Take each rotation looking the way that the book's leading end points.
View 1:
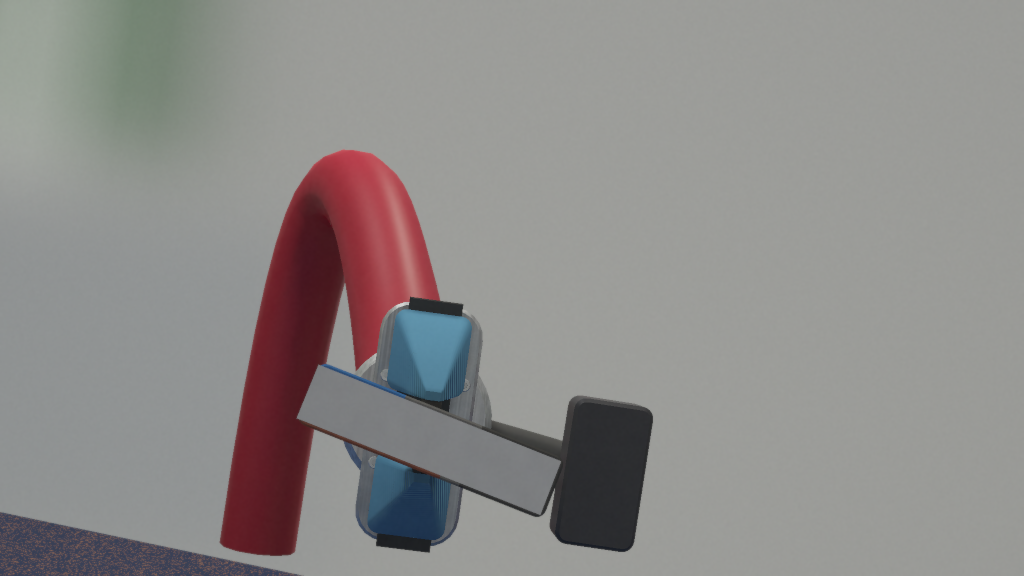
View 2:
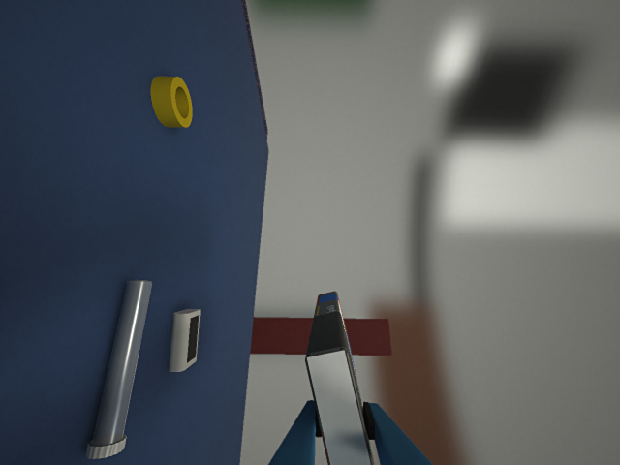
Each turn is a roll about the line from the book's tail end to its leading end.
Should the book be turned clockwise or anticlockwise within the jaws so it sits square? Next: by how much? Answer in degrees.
14° clockwise

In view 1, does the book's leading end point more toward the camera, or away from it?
toward

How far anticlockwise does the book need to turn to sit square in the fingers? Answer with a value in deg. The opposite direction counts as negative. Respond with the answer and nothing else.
-14
